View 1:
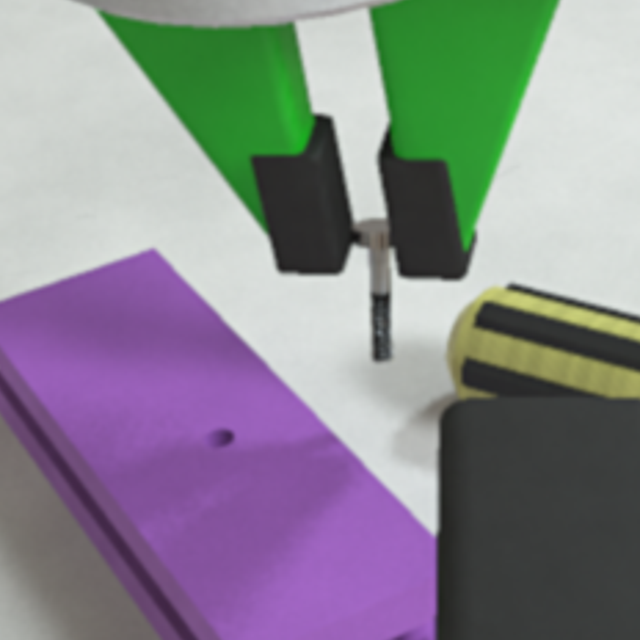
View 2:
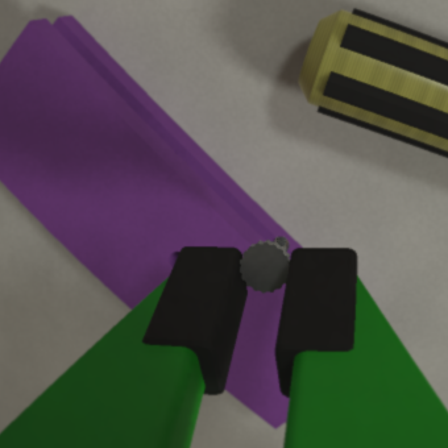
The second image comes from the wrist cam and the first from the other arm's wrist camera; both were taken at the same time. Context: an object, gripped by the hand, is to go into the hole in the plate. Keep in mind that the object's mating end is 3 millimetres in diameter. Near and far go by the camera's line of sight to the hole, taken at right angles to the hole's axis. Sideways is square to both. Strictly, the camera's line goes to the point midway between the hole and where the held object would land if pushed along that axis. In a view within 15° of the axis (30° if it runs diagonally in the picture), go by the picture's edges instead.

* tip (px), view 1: (382, 359)
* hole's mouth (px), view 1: (219, 438)
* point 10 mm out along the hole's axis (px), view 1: (209, 377)
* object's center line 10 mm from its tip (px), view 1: (380, 288)
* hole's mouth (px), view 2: (179, 261)
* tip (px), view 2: (280, 244)
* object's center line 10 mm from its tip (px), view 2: (273, 256)
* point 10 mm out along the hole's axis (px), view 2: (164, 285)
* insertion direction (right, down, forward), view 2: [-0.01, -0.33, 0.94]
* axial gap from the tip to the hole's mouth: 9 mm
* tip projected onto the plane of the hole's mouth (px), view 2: (286, 224)
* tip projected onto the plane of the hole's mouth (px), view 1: (388, 414)
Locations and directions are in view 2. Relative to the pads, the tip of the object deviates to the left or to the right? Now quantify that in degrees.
1 deg left
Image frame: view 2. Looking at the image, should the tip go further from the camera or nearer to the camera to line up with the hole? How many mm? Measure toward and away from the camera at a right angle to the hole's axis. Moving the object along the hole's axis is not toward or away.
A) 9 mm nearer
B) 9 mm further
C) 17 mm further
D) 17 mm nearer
C
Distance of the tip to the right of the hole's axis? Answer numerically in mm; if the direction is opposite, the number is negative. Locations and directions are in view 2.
15
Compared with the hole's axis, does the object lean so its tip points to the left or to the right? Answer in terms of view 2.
right
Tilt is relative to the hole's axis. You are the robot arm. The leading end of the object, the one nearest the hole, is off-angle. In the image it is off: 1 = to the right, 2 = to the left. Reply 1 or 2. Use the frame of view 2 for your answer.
1
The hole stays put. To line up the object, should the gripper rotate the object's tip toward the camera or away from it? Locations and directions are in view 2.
Rotate the tip 13° toward the camera.
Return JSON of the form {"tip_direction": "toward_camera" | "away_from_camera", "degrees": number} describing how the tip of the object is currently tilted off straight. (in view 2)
{"tip_direction": "away_from_camera", "degrees": 13}
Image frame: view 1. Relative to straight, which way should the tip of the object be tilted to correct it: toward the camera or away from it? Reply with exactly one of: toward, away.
away
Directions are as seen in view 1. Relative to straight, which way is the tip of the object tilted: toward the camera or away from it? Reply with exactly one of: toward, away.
toward
